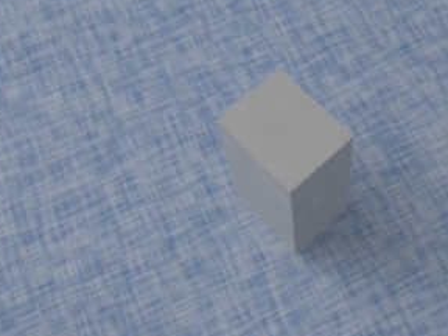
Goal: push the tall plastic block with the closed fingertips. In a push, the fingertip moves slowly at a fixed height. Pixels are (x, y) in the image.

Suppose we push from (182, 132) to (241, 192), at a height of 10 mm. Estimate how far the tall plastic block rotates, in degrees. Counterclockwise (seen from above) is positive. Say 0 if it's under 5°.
35
